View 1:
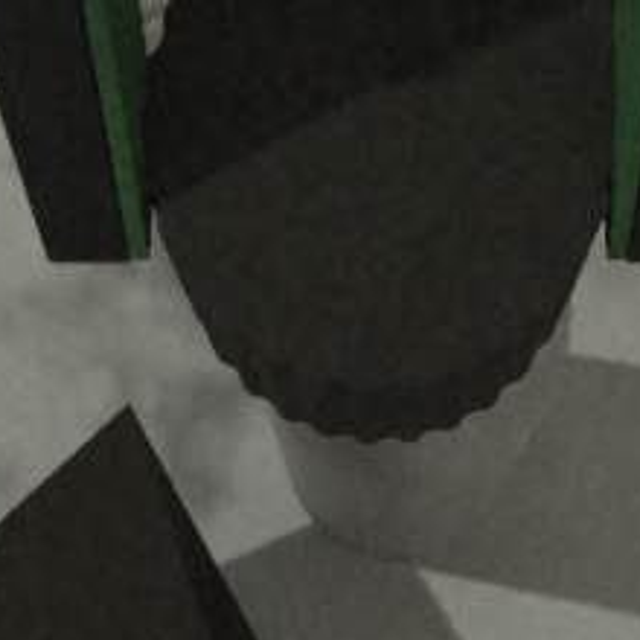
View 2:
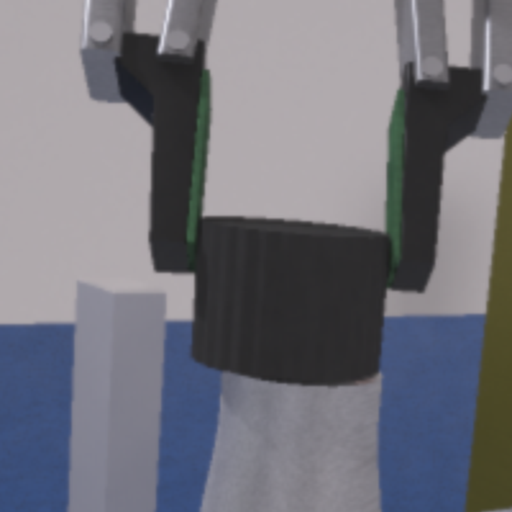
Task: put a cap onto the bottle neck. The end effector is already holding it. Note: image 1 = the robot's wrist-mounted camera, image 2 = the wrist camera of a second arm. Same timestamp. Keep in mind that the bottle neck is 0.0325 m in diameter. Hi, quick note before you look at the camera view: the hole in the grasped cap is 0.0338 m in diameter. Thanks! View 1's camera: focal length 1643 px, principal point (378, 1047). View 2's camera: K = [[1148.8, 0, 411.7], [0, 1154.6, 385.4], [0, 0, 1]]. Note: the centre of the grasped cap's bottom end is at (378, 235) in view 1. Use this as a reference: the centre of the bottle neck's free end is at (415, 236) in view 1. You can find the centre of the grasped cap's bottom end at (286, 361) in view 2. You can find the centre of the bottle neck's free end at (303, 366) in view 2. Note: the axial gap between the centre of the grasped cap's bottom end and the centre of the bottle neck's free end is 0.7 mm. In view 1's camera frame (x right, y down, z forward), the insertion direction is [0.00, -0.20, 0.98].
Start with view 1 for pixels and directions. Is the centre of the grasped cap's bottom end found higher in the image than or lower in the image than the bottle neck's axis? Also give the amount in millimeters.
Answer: 0 mm

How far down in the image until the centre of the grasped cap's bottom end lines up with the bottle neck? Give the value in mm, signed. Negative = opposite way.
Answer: 0
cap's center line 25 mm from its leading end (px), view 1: (378, 146)
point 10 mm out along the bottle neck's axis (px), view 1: (418, 204)
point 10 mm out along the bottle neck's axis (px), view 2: (307, 317)
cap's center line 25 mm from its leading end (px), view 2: (294, 238)
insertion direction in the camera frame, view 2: [-0.09, 0.98, 0.20]
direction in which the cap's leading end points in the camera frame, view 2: [-0.09, 0.98, 0.19]
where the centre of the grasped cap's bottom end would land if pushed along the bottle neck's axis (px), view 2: (285, 364)
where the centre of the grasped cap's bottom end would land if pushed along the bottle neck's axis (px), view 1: (378, 237)

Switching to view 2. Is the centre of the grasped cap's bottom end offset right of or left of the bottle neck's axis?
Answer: left

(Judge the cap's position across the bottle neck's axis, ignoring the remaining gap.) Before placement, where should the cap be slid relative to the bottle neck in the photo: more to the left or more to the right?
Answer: It should be slid more to the right.

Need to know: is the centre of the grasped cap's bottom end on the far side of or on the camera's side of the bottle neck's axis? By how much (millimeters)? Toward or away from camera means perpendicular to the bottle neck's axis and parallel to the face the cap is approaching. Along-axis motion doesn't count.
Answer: 0 mm
